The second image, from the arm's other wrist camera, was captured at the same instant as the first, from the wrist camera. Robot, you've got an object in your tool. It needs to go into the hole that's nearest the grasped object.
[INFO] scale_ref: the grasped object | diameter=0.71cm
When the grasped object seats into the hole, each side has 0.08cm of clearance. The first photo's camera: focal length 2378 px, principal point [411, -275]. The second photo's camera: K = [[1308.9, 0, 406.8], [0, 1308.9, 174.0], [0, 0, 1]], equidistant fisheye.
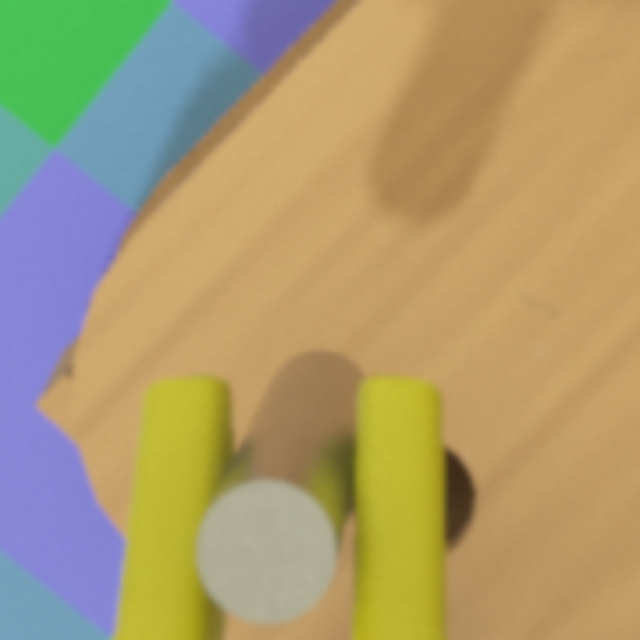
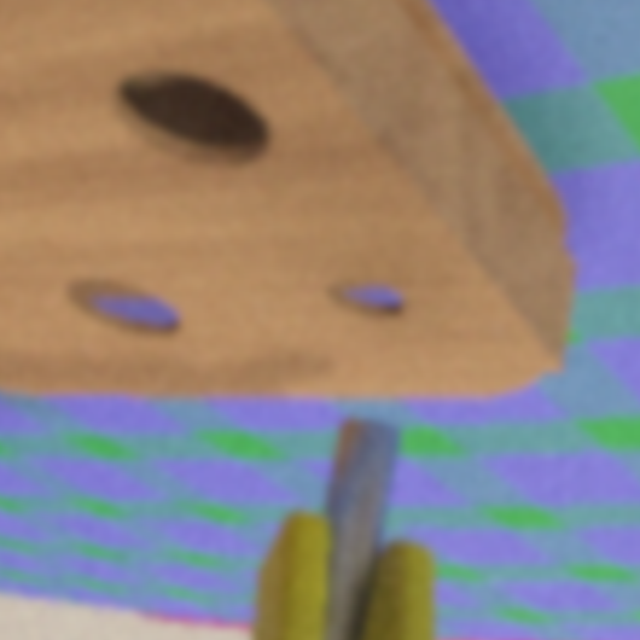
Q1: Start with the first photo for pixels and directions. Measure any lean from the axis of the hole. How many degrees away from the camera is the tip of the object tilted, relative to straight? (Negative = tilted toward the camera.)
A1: 4°
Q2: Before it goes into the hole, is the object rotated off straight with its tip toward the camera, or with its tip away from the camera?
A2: It's rotated with its tip away from the camera.
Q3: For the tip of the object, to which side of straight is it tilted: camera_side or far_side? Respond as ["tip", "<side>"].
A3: ["tip", "far_side"]
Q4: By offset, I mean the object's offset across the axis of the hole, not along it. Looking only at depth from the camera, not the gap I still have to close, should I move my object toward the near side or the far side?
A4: Toward the far side.
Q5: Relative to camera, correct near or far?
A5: Far
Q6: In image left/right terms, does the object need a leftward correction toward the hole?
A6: No
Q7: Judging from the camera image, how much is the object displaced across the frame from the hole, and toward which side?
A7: 6.5 mm toward the left
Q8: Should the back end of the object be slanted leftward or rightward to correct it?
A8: It should be slanted rightward.
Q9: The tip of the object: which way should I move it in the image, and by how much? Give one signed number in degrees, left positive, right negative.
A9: 3°
